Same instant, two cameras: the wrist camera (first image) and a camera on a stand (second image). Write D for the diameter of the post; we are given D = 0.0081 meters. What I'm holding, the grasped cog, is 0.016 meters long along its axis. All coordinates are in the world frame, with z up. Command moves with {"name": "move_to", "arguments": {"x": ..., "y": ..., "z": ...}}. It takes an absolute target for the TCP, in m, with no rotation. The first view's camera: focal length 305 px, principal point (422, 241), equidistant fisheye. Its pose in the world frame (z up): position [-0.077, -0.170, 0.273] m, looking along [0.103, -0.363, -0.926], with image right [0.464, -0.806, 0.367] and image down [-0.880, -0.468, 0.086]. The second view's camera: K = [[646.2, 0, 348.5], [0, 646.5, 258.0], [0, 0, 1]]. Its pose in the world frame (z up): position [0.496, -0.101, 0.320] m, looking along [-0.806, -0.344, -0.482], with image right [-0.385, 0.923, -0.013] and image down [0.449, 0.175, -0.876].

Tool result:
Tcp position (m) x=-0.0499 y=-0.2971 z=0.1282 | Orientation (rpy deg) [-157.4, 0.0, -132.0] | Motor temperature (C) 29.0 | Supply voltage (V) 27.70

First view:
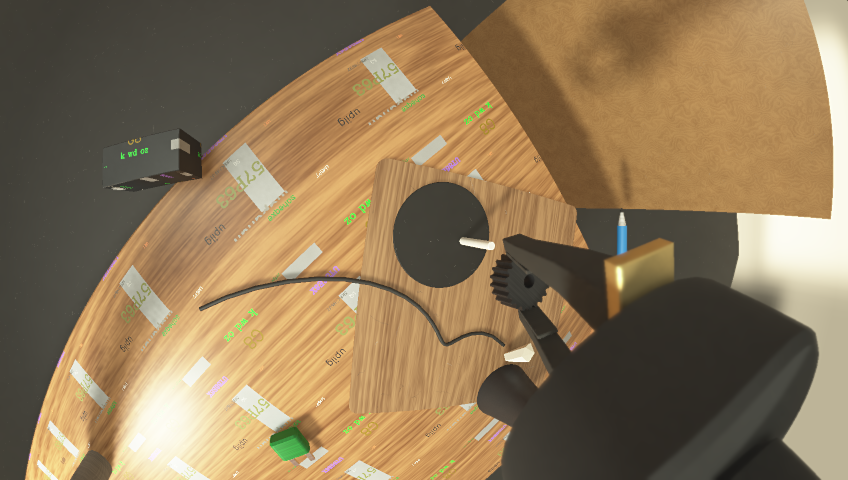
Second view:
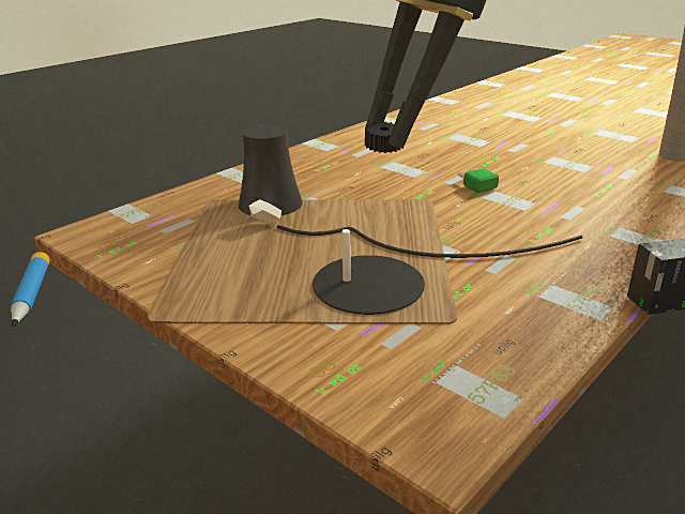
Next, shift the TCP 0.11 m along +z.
{"name": "move_to", "arguments": {"x": -0.0499, "y": -0.2971, "z": 0.2382}}
